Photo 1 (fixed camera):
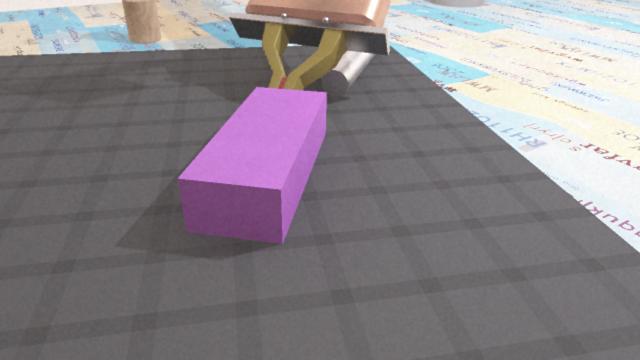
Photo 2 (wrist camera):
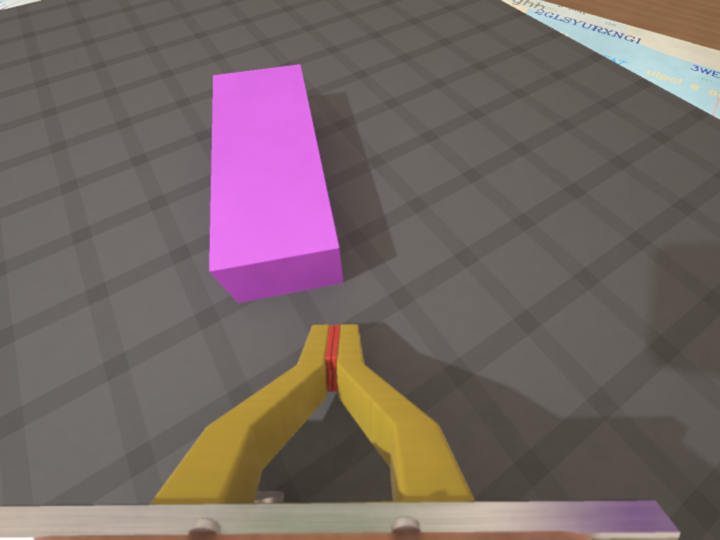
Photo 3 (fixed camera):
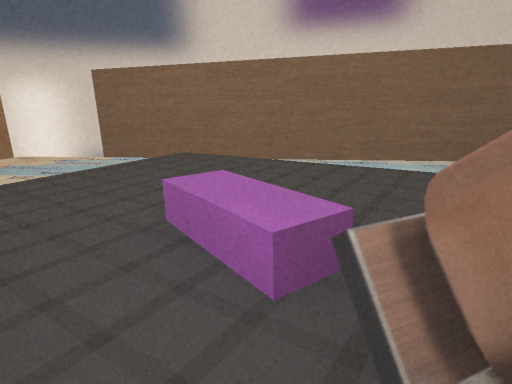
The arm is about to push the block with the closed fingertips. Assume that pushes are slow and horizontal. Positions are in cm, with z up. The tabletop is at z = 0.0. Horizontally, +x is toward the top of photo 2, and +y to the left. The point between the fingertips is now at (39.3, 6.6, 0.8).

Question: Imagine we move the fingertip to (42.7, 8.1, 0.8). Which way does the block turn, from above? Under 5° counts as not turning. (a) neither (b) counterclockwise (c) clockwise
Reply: a

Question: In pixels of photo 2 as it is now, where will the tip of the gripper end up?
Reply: (304, 264)
